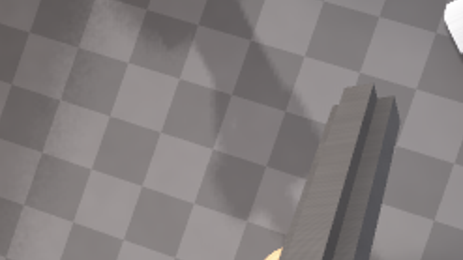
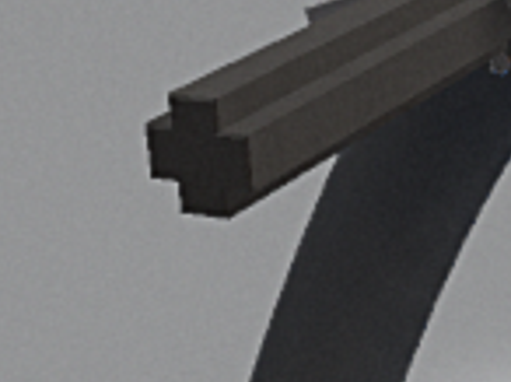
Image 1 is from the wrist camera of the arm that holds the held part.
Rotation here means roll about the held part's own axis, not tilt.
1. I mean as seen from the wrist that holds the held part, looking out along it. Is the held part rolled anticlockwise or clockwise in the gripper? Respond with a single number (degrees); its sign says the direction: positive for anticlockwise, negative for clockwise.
17

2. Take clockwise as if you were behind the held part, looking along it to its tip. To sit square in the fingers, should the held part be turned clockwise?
Yes

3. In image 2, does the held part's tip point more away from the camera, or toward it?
Toward

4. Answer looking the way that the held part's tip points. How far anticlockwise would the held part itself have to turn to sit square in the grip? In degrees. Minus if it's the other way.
-17
